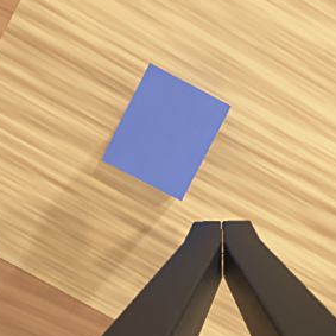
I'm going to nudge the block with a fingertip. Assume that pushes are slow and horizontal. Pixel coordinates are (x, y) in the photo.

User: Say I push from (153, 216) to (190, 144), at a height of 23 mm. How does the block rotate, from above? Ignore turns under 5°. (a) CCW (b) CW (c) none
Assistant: a
